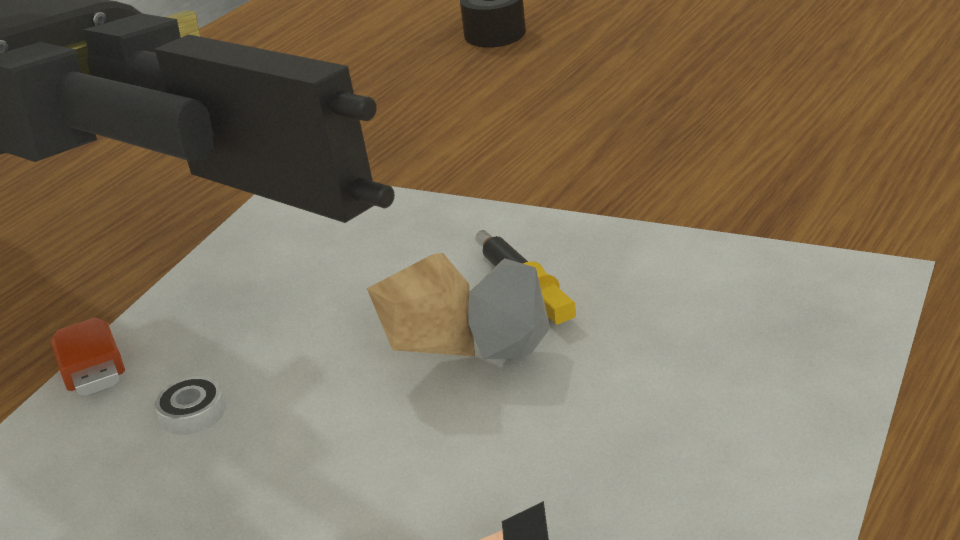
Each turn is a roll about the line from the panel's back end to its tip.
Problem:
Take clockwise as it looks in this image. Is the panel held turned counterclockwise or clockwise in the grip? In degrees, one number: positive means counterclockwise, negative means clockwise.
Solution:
5
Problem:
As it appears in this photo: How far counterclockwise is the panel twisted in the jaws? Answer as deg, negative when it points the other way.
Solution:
5
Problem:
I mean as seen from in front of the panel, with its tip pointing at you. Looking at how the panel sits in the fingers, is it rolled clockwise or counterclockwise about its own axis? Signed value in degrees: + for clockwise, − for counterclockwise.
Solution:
-5
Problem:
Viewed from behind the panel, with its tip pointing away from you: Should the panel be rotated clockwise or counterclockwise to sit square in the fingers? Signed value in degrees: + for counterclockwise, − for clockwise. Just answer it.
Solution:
5
